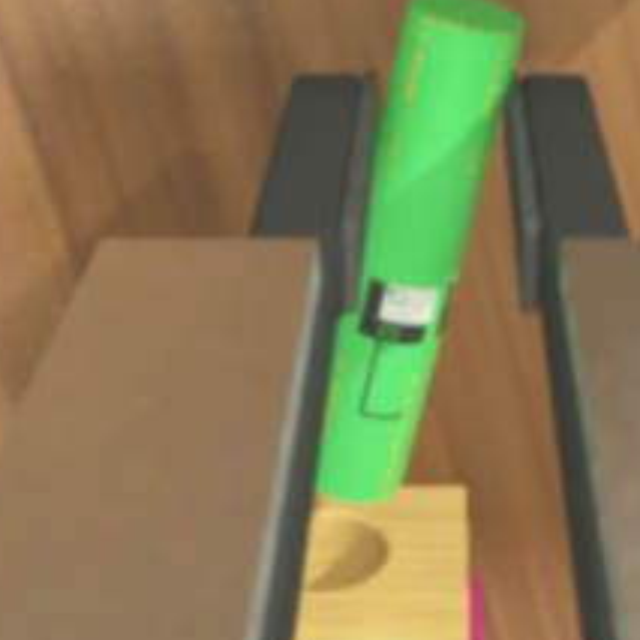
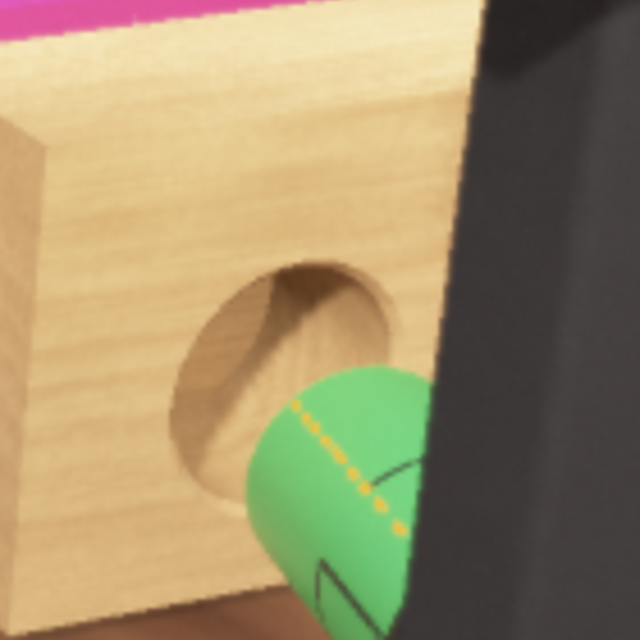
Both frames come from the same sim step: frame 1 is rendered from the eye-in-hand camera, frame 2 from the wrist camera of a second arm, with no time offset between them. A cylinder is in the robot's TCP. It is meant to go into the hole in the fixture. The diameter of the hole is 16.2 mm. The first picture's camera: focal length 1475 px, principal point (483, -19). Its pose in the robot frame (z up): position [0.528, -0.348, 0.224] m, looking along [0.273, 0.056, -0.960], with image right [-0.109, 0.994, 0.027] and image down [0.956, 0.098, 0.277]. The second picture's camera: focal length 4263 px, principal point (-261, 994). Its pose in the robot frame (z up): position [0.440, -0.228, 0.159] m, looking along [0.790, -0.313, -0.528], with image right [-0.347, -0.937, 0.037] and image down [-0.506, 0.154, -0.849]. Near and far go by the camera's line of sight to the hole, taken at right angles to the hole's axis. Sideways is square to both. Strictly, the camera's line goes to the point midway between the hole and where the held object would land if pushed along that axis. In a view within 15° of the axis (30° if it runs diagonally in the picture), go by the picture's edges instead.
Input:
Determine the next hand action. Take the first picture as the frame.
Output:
Swing the cylinder's tail end 13° to the left and 2° further from the camera, pivoting on its tip. Move the cylinder 3 mm to the left. Then slide it straight in.
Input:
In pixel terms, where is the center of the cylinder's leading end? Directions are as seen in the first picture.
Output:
(348, 468)
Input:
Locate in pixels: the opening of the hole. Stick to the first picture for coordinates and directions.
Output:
(327, 548)
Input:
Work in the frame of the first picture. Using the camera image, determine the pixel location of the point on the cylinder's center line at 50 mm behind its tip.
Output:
(436, 133)
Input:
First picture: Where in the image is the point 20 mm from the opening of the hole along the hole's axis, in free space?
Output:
(324, 420)
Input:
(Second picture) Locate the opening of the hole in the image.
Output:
(288, 391)
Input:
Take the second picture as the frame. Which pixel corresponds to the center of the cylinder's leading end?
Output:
(357, 476)
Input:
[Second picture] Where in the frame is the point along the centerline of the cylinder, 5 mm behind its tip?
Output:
(386, 510)
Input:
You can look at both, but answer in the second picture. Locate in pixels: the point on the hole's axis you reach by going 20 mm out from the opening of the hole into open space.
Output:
(468, 518)
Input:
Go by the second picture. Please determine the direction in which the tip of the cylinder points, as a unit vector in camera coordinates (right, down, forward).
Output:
[-0.22, -0.51, 0.83]
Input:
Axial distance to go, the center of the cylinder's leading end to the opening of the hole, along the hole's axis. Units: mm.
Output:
13 mm
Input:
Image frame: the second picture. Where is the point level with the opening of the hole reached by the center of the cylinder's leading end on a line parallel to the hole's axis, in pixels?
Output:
(246, 396)
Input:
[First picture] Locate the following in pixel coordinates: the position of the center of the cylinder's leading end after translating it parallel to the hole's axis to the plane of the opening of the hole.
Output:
(350, 549)
